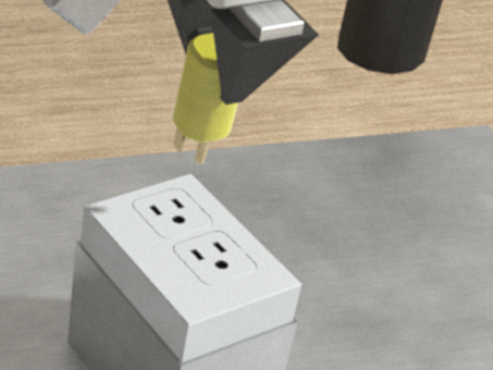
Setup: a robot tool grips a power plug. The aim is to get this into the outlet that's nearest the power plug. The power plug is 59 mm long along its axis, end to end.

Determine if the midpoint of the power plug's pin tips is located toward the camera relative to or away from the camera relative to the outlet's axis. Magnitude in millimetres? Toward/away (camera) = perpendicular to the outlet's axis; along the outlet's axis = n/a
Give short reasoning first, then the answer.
Bottom at [193, 153], outlet at [172, 212]
Gap along the axis ≈ 32.3 mm
Pushed straight in, it lands at [185, 207]
Its miss has a component of 7.0 px away from the camera
Scale that way ≈ 1.26 px/mm
Offset = 7.0 / 1.26 = 5.6 mm
=> 5.6 mm away

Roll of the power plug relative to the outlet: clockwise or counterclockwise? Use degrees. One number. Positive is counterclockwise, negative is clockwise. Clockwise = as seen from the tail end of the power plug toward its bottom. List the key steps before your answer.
Across its bottom, its midline runs from [180, 155] to [207, 151]
Matched to the outlet, that would run from [181, 157] to [206, 150]
So it's rolled about 7° clockwise
=> -7

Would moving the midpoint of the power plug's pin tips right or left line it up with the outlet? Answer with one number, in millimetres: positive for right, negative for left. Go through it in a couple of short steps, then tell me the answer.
Bottom at [193, 153], outlet at [172, 212]
Gap along the axis ≈ 32.3 mm
Pushed straight in, it lands at [185, 207]
Its miss has a component of 12.0 px right
Scale that way ≈ 2.05 px/mm
Offset = 12.0 / 2.05 = 5.9 mm
=> -5.9

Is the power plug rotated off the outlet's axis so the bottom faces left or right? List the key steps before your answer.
Bottom at [193, 153]
50 mm back along its center line: [215, 65]
If it were straight, that would be at [208, 61]
The difference has a component of 7.7 px right
At about 2.26 px/mm, that's 7.7 / 2.26 = 3.4 mm
Its tail end leans asin(3.4 / 50) = 4° that way, so its bottom points left
=> left

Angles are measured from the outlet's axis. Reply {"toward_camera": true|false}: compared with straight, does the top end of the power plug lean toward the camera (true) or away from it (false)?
{"toward_camera": true}

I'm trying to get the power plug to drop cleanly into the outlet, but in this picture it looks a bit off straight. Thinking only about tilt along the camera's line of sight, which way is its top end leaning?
Toward the camera

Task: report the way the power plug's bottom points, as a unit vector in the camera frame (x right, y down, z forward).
[-0.13, 0.65, 0.75]

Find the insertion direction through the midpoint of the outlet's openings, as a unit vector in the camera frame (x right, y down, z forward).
[-0.07, 0.70, 0.71]

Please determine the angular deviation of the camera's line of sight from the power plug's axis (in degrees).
52
